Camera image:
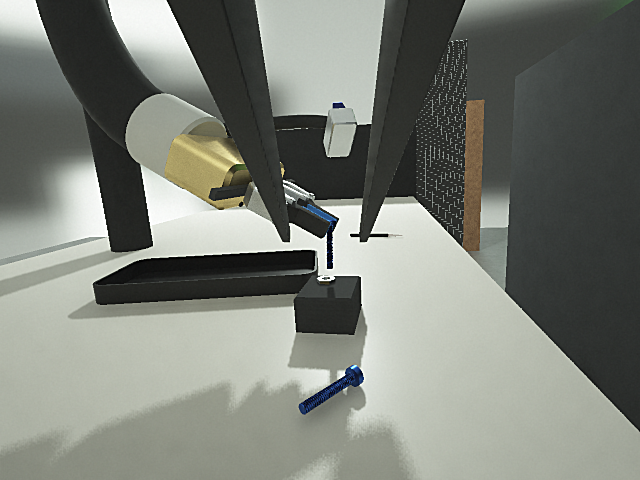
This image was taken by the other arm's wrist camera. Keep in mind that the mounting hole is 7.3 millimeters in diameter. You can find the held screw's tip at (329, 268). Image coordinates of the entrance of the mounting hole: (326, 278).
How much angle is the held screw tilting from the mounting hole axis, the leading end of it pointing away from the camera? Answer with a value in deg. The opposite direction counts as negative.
-6
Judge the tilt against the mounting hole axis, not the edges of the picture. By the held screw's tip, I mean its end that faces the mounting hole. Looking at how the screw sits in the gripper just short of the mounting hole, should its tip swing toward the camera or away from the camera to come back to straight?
Its tip should swing 6° away from the camera.
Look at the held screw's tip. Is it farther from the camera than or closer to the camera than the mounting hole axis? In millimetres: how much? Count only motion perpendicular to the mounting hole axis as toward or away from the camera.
Unclear from this view: probably between 8.0 mm closer and 5.0 mm farther. I'd look again from closer, or from another side.
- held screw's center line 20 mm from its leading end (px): (329, 245)
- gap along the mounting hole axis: 8.2 mm
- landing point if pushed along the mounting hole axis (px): (330, 277)
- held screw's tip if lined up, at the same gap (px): (325, 269)
